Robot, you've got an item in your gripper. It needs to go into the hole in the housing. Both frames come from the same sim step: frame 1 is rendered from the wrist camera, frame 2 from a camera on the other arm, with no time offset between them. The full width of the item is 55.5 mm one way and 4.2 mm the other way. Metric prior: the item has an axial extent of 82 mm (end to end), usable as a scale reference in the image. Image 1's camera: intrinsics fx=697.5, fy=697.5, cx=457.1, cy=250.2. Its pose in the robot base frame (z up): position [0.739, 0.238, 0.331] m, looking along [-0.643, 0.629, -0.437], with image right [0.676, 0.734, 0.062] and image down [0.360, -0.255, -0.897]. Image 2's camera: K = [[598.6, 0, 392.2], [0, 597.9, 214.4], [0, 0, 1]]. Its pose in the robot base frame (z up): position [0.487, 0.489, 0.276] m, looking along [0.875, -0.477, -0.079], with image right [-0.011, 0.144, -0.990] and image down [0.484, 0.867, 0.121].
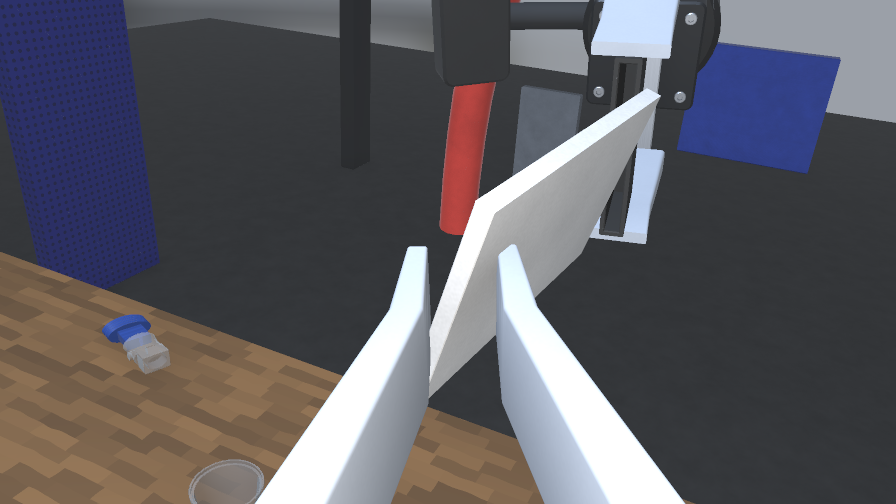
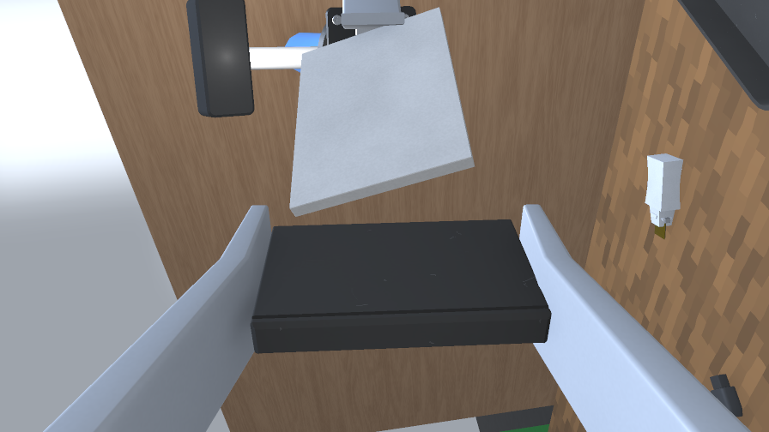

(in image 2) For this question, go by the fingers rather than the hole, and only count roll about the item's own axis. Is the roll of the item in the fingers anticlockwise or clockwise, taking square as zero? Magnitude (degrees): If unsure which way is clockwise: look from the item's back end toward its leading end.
Clockwise, 20°

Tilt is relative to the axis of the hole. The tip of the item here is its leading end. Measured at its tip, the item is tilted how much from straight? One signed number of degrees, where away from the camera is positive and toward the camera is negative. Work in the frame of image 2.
+17°

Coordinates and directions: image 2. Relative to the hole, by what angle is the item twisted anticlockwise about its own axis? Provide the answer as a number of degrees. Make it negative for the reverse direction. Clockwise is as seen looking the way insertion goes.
-20
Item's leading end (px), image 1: [611, 177]
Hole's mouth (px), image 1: [619, 153]
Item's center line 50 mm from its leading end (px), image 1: [524, 249]
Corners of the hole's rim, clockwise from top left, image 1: [619, 63], [636, 64], [618, 232], [604, 230]
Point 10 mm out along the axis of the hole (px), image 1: [616, 164]
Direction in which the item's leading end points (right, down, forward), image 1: [0.56, -0.41, 0.72]
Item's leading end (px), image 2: [379, 188]
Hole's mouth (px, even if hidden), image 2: [393, 236]
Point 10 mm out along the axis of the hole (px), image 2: [391, 216]
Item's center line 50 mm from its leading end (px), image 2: [373, 85]
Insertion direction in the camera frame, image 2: [0.05, 0.50, -0.86]
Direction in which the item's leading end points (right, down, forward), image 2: [0.06, 0.74, -0.67]
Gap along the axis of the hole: 26.2 mm
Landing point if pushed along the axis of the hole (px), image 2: [383, 236]
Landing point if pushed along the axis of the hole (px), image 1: [620, 145]
